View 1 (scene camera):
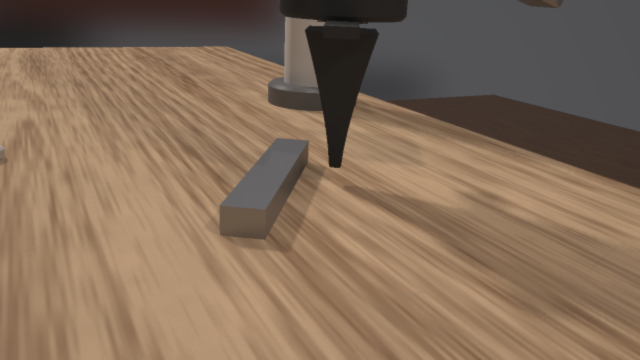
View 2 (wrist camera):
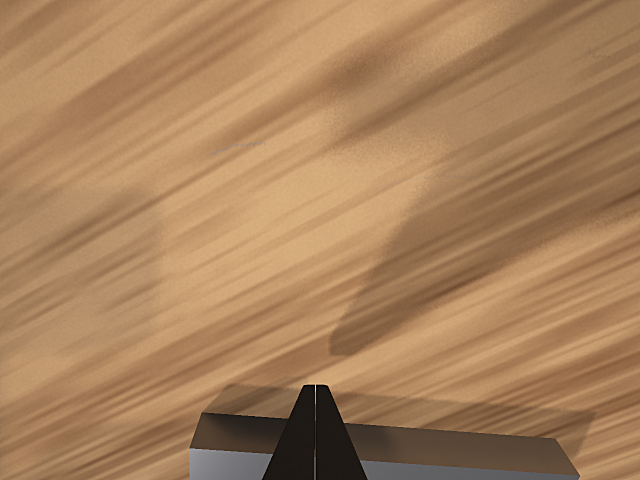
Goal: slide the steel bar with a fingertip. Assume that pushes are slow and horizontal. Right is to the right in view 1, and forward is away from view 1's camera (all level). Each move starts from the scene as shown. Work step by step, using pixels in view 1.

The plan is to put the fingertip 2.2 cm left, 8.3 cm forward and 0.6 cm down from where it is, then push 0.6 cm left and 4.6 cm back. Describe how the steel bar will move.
Center of mass: [272, 179]
Path: [302, 139] to [290, 156]
The line of the push goes through the center of mass.
That leaves almost no lever to turn it.
Answer: It slides along with almost no turn.

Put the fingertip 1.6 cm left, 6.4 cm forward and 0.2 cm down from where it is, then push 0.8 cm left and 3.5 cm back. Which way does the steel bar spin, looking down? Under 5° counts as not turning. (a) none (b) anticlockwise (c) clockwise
Center of mass: [272, 179]
Path: [310, 141] to [296, 155]
The line of the push goes through the center of mass.
That leaves almost no lever to turn it.
Answer: a

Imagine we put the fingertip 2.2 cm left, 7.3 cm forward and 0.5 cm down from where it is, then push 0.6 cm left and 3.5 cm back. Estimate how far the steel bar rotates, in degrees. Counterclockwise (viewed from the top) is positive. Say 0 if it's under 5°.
Center of mass: [272, 179]
Path: [302, 141] to [291, 154]
Looking along the push, its line passes 0.2 cm right of the center of mass.
That leaves almost no lever to turn it.
Answer: 0
